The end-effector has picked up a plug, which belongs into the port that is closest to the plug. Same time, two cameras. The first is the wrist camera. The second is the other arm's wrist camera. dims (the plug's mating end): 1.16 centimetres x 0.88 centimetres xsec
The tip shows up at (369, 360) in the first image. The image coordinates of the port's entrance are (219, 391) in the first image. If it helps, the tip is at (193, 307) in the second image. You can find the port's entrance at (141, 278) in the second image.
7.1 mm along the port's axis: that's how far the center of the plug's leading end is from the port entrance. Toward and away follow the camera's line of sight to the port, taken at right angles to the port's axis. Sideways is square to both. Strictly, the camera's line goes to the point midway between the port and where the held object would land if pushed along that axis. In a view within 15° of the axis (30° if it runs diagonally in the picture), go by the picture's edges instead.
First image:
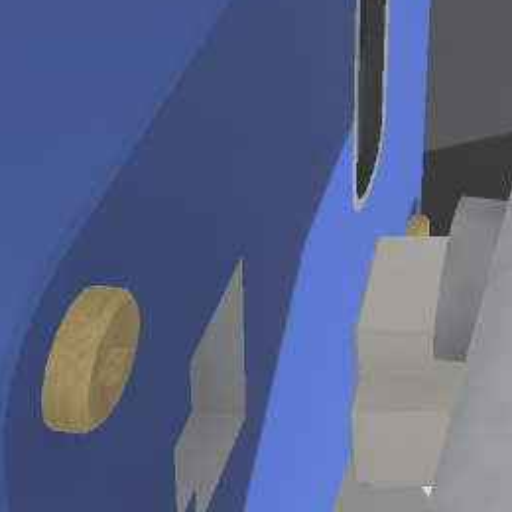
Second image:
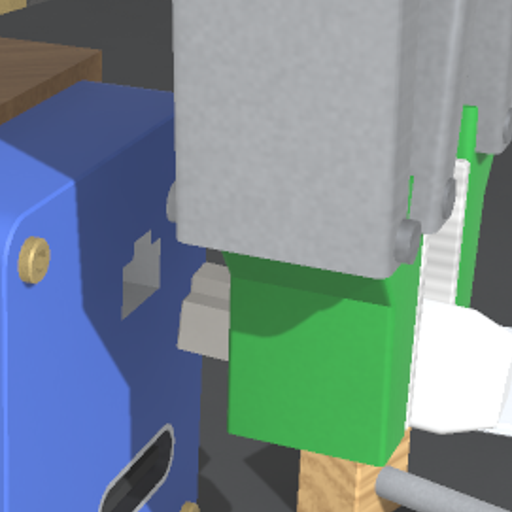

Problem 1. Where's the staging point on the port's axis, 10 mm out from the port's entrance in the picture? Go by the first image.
(408, 412)
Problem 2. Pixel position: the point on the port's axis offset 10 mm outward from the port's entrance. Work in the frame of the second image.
(214, 291)
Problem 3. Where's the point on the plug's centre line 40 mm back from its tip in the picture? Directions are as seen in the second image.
(507, 382)
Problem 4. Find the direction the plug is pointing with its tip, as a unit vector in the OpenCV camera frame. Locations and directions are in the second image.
[-0.93, -0.22, 0.29]
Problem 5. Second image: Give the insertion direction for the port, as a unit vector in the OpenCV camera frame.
[-0.91, -0.16, 0.38]
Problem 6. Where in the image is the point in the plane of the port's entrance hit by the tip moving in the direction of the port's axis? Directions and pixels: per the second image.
(141, 298)
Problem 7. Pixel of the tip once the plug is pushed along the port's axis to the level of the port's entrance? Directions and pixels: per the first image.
(239, 346)
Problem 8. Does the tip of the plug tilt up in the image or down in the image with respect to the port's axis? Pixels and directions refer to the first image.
Down
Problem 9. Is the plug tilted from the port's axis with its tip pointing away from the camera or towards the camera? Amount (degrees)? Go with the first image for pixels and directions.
0°
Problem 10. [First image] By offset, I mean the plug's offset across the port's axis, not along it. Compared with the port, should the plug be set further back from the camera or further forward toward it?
Further forward
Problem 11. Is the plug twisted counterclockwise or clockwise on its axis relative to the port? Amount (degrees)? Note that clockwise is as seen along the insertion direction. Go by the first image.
0°
